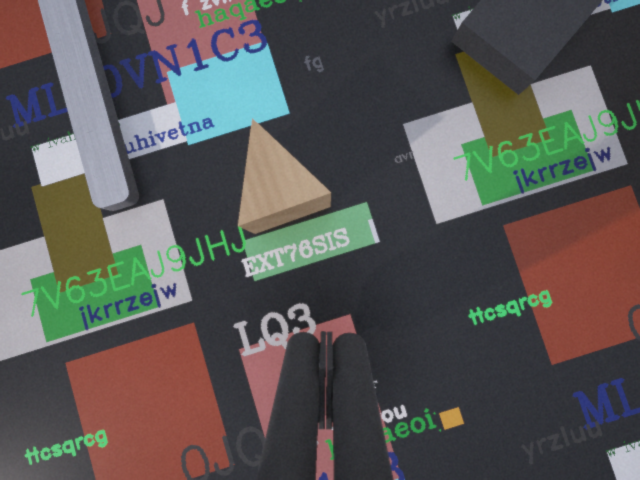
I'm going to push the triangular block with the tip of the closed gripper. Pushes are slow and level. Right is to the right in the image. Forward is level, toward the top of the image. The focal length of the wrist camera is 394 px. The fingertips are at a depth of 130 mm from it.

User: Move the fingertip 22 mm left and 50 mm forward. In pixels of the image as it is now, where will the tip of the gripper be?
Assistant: (261, 205)

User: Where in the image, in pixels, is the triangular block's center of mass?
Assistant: (279, 187)

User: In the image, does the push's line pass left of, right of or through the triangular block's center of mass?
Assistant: Left of it

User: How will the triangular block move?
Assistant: It slides, and turns clockwise by about 25° (seen from above).
